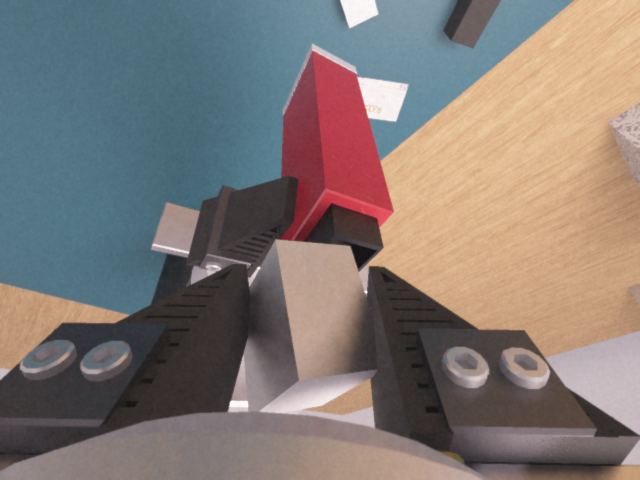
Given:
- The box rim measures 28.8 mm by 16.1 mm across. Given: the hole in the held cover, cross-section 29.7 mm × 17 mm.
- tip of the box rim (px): [335, 268]
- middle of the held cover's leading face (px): [290, 276]
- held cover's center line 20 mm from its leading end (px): [304, 349]
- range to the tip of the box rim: 9.9 cm
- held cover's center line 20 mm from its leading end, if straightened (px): [290, 349]
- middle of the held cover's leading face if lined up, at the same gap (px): [337, 287]
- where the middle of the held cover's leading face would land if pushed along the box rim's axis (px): [290, 256]
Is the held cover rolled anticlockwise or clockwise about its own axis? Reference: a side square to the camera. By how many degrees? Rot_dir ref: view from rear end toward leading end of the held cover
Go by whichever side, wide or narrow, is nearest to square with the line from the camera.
clockwise, 25.9 degrees
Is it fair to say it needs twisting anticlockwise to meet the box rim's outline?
No
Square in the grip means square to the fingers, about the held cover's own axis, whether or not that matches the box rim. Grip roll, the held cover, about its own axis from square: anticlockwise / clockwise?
clockwise
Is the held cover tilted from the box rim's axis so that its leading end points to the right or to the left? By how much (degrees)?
left, 9.1 degrees
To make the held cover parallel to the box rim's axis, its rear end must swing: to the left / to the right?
left
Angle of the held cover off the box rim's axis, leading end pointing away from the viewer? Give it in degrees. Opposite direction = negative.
-4.6
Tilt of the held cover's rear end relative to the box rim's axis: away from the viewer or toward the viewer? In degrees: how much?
away, 4.6 degrees
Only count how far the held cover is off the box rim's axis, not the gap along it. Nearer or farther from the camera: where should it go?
farther
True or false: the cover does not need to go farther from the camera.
False
